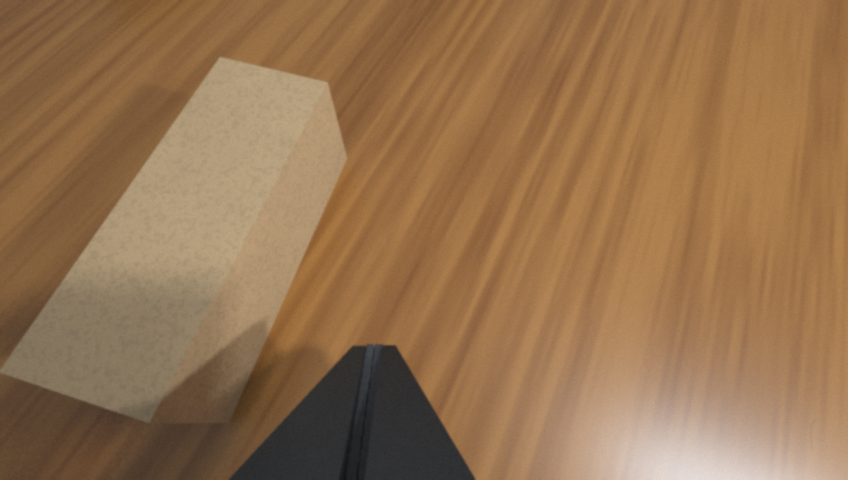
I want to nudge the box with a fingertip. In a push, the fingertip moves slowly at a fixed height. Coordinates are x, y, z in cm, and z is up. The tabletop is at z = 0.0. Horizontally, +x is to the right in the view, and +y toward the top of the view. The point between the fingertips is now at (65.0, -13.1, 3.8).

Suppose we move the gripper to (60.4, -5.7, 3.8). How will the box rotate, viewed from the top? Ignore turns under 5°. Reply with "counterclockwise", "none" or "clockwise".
counterclockwise

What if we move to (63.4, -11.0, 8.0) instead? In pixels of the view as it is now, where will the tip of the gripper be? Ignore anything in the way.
(273, 216)

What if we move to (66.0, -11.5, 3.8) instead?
(415, 304)

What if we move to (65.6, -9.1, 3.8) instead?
(403, 226)
